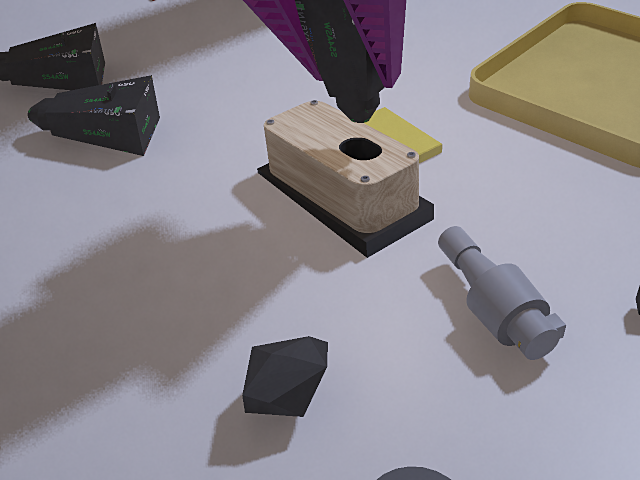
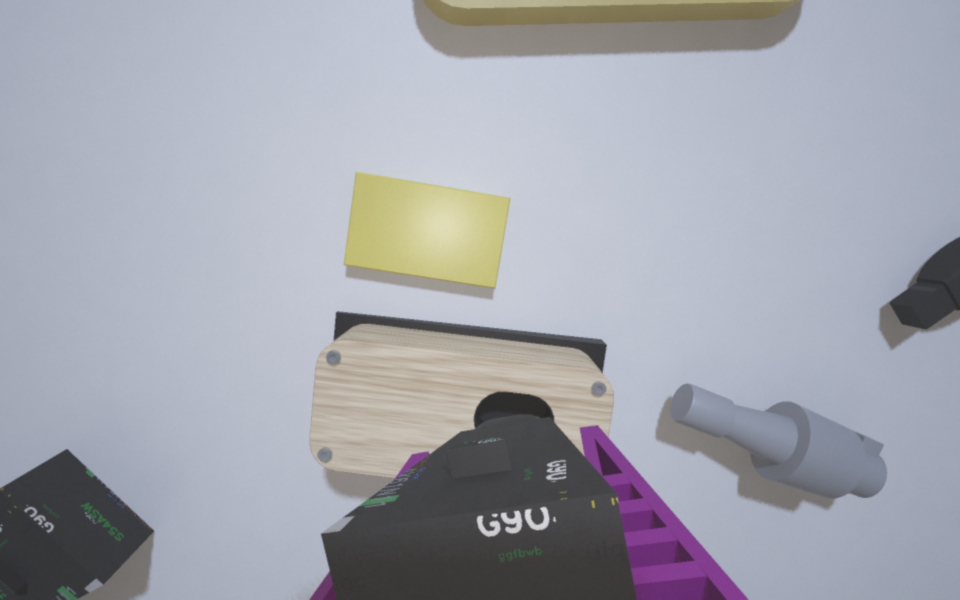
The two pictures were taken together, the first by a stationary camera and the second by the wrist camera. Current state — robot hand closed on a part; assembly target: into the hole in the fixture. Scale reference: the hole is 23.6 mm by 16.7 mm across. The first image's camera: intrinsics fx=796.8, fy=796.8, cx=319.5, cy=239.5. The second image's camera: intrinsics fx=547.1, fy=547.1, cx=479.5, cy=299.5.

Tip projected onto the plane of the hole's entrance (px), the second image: (511, 415)
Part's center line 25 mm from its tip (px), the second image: (508, 471)
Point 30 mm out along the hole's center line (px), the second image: (520, 462)

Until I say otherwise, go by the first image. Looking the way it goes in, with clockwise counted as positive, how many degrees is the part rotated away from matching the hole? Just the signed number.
-19

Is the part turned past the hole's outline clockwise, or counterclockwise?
counterclockwise
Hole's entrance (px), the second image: (514, 421)

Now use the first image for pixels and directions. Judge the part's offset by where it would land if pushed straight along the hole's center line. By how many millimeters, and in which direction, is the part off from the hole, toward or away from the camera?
1.9 mm away from the camera

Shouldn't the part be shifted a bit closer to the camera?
Yes
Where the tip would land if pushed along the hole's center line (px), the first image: (361, 146)

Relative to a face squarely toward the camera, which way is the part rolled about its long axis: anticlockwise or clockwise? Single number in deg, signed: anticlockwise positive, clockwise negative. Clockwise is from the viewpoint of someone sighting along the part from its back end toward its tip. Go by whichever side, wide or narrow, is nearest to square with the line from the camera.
-34

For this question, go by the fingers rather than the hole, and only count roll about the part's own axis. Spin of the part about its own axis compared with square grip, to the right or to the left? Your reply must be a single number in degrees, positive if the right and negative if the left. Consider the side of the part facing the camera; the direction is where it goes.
0
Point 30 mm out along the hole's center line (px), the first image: (357, 97)
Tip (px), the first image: (360, 119)
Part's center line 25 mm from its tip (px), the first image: (354, 73)
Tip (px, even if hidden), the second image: (514, 434)

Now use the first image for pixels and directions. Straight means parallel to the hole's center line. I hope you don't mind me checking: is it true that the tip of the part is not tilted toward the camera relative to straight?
No
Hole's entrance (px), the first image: (360, 148)
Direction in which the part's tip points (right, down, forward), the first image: [0.15, 0.84, 0.53]
